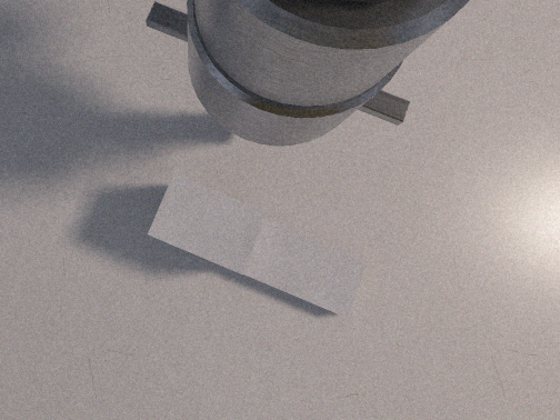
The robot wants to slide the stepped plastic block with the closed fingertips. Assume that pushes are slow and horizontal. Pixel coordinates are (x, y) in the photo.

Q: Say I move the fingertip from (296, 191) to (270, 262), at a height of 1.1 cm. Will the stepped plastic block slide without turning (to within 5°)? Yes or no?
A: No
